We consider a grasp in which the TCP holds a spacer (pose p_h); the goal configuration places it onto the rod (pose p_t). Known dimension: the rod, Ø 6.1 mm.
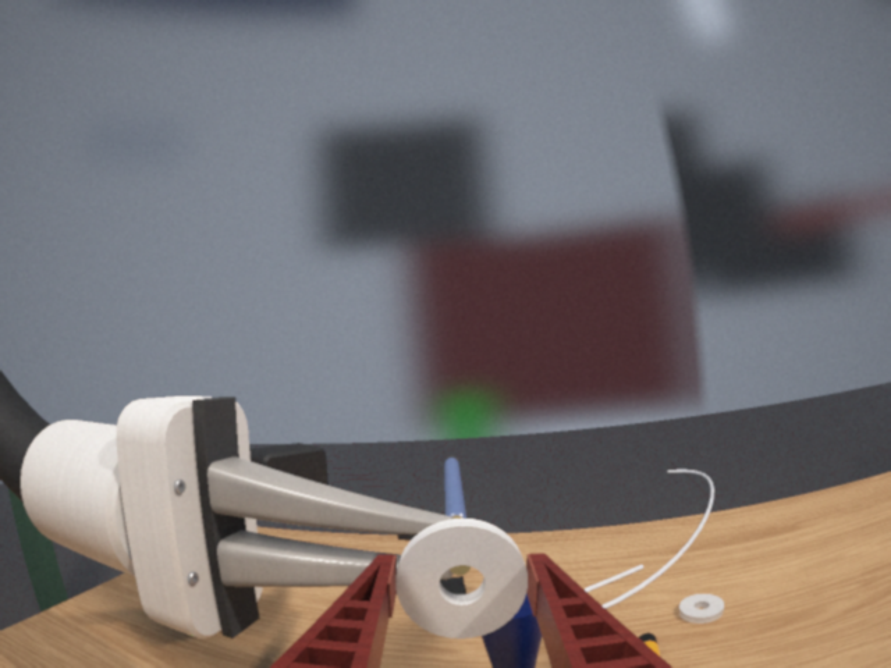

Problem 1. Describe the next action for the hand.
It's lined up and straight, so slide it straight on.
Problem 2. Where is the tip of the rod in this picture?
(459, 565)
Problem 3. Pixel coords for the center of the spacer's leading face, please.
(461, 576)
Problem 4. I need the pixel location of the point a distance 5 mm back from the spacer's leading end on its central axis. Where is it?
(462, 584)
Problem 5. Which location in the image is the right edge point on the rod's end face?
(470, 564)
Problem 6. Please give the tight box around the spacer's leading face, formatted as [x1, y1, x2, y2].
[398, 518, 524, 627]
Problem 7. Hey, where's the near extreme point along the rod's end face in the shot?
(459, 556)
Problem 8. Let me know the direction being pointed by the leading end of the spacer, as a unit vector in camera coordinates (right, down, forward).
[-0.01, 0.06, 1.00]
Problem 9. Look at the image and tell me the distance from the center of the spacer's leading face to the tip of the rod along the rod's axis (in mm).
10.5
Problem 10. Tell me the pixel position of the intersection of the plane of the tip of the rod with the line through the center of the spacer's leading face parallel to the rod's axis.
(460, 560)
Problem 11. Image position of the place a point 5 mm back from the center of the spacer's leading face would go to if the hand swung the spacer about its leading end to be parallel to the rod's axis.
(462, 584)
